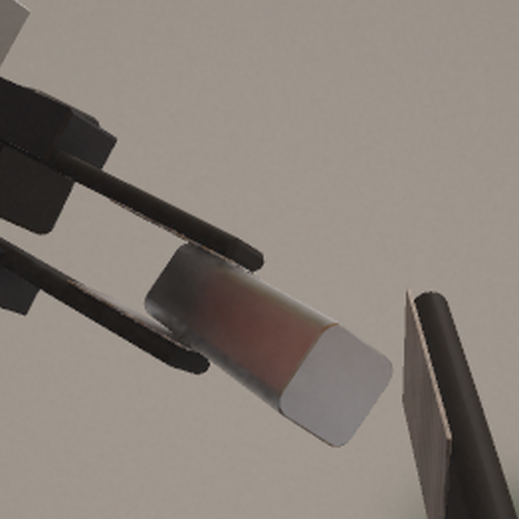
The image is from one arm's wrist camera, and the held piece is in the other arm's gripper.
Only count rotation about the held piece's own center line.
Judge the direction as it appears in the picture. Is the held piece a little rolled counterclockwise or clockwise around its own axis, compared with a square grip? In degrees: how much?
7° clockwise
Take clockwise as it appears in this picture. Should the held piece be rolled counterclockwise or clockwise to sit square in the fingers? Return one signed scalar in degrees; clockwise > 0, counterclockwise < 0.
-7
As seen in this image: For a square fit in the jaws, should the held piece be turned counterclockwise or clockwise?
Counterclockwise
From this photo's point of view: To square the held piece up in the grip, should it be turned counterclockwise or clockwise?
Counterclockwise
